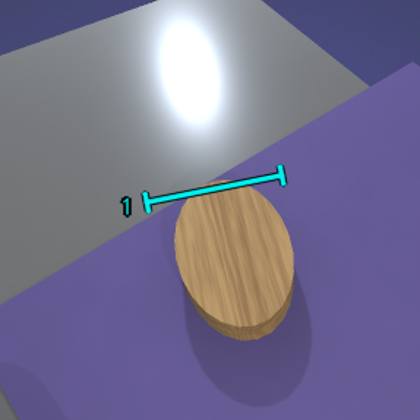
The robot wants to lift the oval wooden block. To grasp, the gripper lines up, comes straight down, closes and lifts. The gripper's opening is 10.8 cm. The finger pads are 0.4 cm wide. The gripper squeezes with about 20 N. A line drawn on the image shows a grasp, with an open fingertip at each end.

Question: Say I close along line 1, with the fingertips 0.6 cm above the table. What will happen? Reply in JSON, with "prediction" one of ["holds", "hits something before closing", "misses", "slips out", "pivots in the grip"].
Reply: {"prediction": "misses"}
